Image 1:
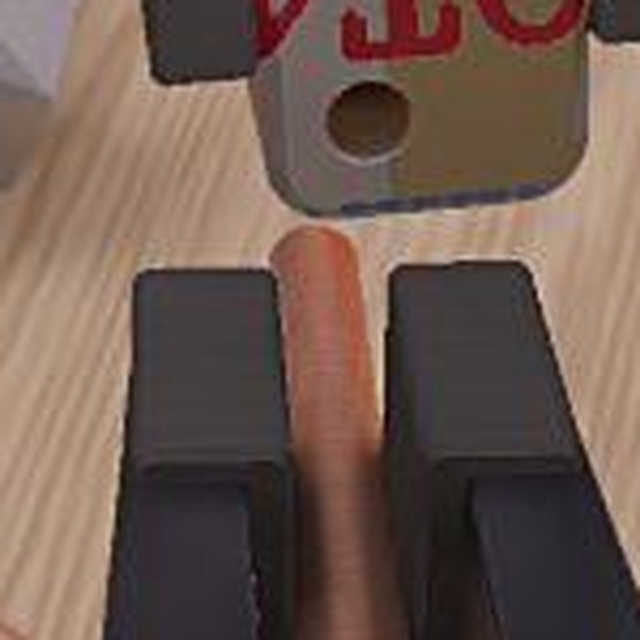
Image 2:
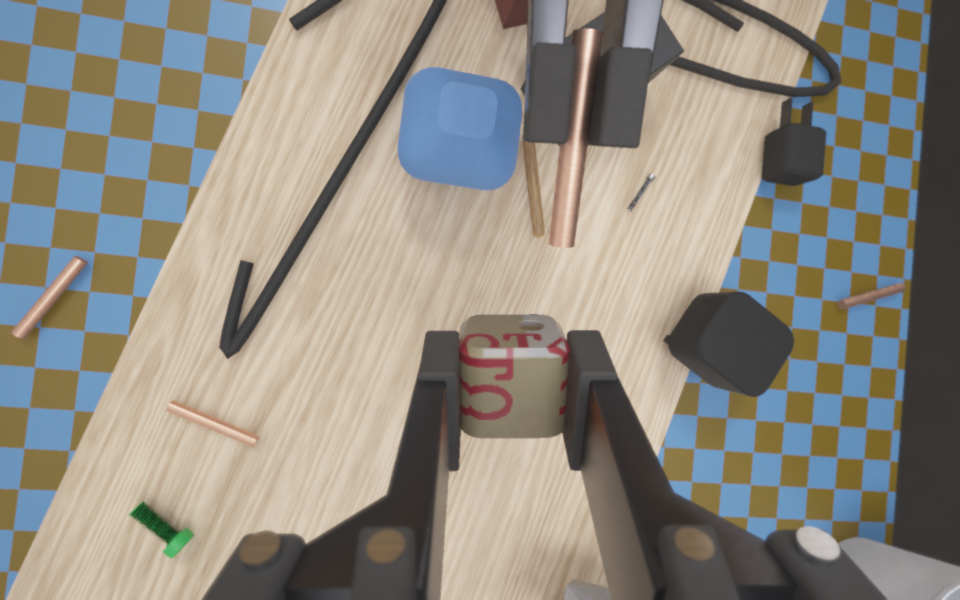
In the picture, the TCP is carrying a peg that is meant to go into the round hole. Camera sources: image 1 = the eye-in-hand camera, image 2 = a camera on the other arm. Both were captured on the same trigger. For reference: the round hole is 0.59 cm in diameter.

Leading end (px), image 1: [313, 264]
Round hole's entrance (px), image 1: [368, 122]
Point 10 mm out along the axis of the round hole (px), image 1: [390, 188]
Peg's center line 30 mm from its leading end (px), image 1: [342, 568]
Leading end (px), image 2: [561, 244]
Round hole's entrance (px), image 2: [530, 325]
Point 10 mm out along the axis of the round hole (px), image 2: [532, 282]
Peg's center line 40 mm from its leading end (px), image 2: [587, 35]
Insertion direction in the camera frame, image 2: [0.00, 0.94, 0.34]
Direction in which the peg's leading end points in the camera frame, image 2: [-0.07, 0.94, 0.33]
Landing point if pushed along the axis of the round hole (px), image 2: [557, 324]
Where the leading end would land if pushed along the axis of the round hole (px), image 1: [282, 136]
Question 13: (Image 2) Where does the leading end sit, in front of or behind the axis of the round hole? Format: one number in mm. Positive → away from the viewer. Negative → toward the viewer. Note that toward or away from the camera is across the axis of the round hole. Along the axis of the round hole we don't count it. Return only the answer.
1.3
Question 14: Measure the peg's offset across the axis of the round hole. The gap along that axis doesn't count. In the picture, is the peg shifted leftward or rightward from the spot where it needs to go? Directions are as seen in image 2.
It's shifted rightward.
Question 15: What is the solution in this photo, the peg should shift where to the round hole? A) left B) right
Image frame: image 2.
A
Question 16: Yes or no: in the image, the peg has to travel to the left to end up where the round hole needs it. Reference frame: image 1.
No
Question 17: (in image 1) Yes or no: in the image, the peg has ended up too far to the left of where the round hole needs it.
Yes
